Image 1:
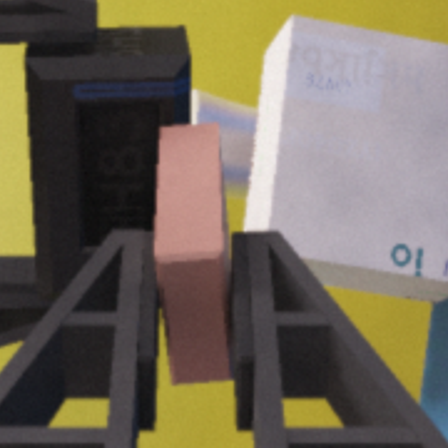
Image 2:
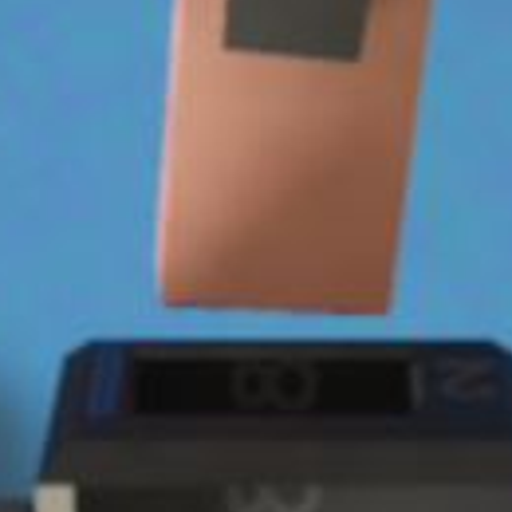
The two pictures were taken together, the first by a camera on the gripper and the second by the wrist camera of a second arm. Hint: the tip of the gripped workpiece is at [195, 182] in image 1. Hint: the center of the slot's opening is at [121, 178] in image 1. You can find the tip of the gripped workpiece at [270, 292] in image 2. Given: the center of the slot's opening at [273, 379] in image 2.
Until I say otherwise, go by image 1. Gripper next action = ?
Tilt the gripped workpiece's tail end 4 degrees right and 5 degrees closer to the camera, pivoting on its leading end. Turn it 6 degrees clockwise, as seen from its tail end. Shift the gripped workpiece 9.6 mm left. Then guide it straight in.
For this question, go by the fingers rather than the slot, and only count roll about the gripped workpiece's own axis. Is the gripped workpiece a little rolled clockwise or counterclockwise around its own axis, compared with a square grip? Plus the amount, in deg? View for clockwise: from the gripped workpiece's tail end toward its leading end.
6 degrees counterclockwise
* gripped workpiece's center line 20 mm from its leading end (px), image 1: [196, 261]
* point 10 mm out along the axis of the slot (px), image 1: [121, 208]
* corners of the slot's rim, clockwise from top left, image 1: [79, 107], [158, 105], [161, 246], [84, 248]
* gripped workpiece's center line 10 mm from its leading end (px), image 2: [283, 168]
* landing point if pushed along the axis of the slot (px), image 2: [270, 325]
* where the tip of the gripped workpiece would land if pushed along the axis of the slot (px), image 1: [194, 174]
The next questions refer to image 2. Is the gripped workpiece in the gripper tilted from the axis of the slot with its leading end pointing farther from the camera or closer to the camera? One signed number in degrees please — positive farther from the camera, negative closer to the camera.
+3
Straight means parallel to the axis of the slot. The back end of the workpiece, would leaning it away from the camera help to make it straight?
Yes
